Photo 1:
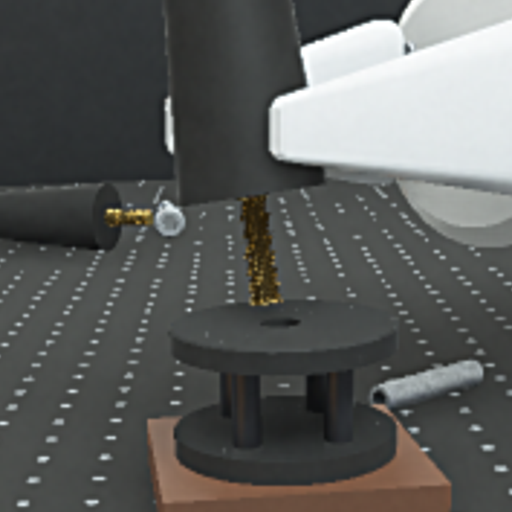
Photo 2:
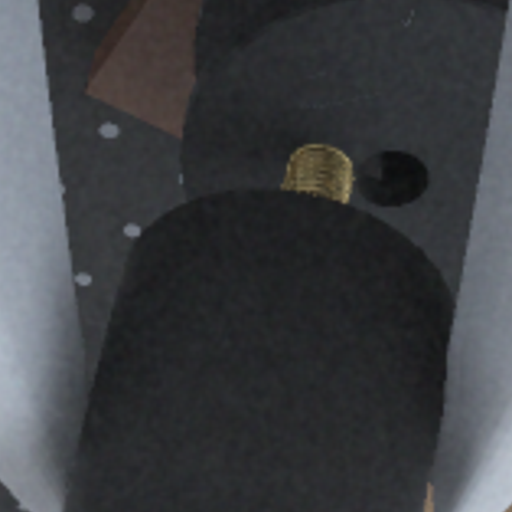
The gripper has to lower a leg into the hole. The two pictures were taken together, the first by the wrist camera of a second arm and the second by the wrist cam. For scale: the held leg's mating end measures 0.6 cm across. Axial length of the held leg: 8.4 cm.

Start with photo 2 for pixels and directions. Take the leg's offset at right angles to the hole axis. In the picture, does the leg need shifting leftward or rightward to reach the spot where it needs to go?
It needs shifting rightward.
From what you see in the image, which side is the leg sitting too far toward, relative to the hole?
The left
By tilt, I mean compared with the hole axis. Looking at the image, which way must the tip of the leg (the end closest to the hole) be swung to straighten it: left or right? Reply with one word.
left
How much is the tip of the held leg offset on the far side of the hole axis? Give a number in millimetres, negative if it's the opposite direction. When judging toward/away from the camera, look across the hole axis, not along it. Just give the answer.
-3.7
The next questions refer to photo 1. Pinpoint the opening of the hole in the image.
[280, 322]
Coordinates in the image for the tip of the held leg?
[266, 302]
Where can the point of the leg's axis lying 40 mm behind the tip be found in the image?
[235, 71]
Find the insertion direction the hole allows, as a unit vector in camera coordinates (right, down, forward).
[0.05, 0.94, 0.34]
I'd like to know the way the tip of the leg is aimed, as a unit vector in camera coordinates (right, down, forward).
[0.15, 0.96, 0.22]
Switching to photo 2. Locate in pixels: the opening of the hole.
[391, 179]
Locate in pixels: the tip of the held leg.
[321, 167]
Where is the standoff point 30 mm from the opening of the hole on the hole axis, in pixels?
[416, 438]
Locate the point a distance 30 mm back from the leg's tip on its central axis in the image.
[261, 433]
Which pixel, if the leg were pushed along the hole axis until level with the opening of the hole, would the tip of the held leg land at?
[320, 153]
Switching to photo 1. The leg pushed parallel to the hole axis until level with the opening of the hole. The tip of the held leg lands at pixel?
[266, 314]
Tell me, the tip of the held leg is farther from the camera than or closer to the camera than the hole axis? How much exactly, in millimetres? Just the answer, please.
farther, 6.9 mm
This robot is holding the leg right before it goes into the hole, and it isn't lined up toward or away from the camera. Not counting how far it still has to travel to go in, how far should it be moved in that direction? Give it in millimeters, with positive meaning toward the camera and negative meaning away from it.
+6.9 mm
